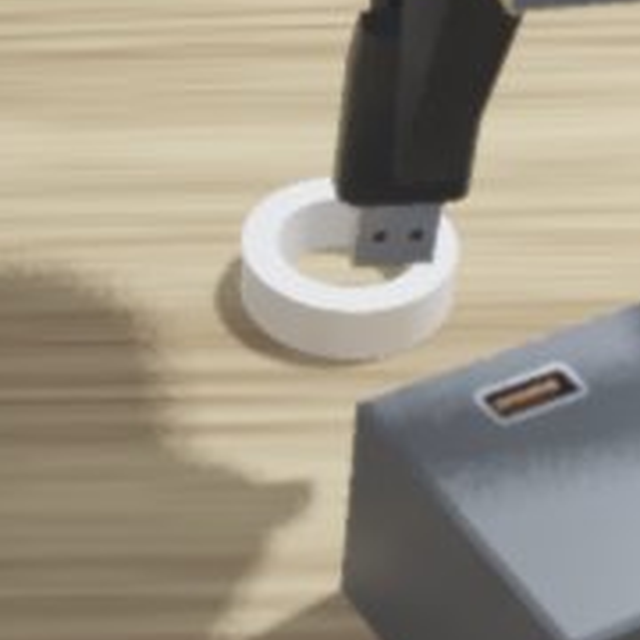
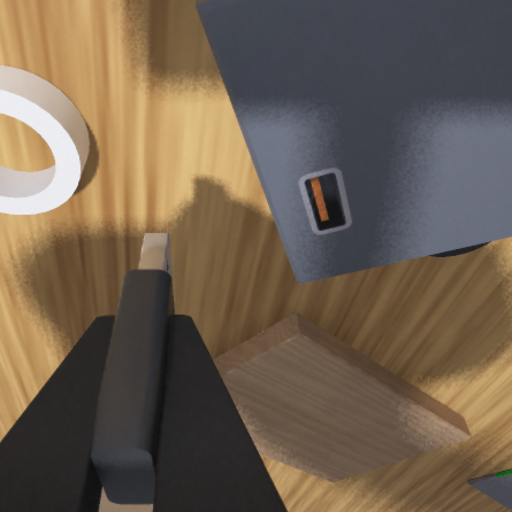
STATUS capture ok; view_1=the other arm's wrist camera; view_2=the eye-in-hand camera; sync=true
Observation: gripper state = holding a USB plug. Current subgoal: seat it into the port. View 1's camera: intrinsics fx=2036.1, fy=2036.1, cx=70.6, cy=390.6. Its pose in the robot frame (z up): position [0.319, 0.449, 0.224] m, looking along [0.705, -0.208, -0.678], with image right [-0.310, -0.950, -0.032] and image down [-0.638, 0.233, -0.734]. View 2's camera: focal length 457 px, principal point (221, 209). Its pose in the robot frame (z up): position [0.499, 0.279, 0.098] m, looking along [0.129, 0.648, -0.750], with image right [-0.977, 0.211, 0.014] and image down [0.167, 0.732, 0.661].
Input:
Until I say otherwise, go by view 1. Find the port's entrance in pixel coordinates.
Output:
(531, 393)
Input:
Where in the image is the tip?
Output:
(389, 258)
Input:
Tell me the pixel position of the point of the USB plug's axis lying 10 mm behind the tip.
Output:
(398, 201)
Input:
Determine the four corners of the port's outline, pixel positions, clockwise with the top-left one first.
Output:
(479, 396), (559, 367), (582, 390), (501, 420)
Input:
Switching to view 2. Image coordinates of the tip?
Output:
(159, 255)
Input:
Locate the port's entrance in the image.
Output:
(326, 203)
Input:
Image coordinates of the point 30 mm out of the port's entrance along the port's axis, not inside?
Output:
(370, 358)
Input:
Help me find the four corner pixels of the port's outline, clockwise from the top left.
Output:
(303, 180), (334, 171), (346, 224), (318, 231)
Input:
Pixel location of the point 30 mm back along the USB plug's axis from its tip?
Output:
(138, 406)
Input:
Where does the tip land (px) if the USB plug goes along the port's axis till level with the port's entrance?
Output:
(159, 253)
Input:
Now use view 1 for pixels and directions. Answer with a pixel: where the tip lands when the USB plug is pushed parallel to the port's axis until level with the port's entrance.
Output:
(389, 260)
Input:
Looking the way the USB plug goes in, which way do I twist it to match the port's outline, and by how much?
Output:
Counterclockwise, 19°
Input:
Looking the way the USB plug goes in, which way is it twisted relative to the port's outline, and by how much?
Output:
Clockwise, 19°
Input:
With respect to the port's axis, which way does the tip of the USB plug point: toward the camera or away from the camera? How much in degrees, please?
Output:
Toward, 1°
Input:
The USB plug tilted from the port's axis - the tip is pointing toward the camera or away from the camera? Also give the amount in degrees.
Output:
Toward, 1°
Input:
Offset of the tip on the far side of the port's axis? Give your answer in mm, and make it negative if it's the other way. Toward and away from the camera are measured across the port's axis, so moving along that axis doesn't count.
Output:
+24.7
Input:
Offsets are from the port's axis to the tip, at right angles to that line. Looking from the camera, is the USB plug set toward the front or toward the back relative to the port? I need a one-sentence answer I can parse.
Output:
It is set toward the back.
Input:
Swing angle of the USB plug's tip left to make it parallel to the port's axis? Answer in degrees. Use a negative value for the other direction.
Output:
-2
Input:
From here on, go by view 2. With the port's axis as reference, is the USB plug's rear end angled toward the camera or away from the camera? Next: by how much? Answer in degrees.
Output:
Toward, 2°
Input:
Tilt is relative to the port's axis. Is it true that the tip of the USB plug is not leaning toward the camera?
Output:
Yes
